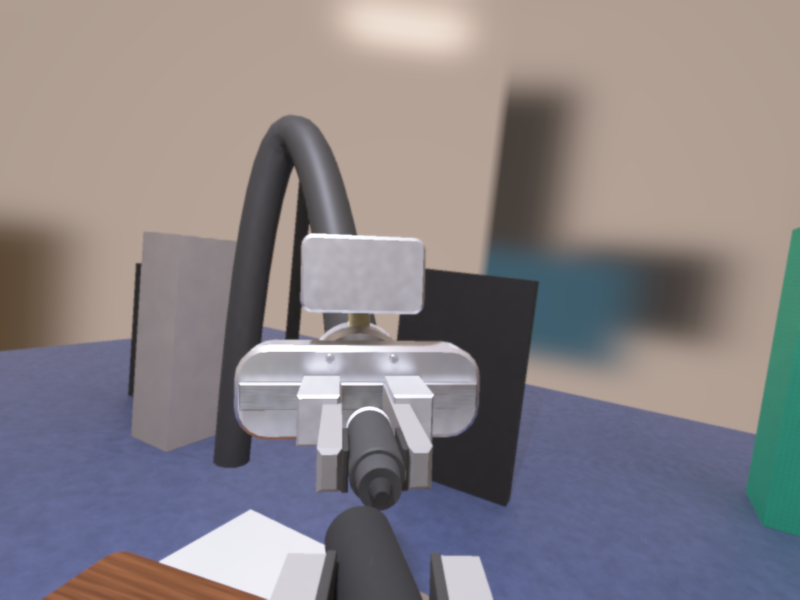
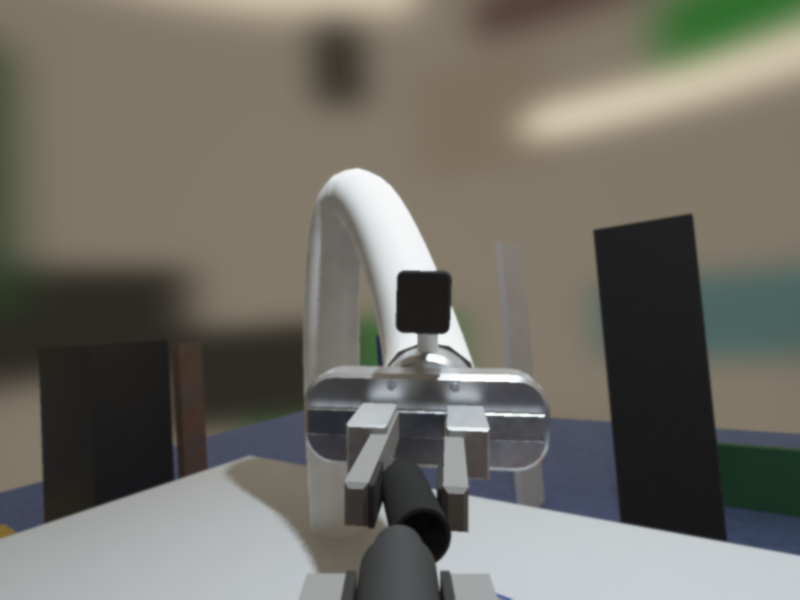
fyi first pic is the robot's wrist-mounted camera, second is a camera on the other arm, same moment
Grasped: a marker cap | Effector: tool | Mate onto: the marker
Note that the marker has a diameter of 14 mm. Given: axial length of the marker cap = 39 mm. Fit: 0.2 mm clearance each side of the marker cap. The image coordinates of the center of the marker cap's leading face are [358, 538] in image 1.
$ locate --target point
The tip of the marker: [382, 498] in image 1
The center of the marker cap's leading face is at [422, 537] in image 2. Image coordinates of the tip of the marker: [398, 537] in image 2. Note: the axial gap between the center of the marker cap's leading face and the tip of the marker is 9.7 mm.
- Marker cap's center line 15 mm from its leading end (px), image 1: [370, 577]
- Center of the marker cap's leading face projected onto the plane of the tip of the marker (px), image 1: [356, 517]
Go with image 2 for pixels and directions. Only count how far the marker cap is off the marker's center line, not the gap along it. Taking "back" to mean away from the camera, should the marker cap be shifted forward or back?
forward
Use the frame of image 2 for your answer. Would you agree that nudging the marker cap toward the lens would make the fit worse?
No
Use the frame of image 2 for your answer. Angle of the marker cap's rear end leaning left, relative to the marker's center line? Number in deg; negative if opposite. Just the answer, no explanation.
8
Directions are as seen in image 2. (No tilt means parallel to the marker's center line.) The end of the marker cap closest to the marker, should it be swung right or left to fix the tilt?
It should be swung left.
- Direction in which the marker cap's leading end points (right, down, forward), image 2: [0.13, -0.02, -0.99]
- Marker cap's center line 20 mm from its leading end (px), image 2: [410, 506]
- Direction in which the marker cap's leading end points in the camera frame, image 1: [-0.26, -0.06, 0.96]
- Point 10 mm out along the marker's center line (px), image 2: [398, 519]
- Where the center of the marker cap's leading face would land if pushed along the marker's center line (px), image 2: [424, 557]
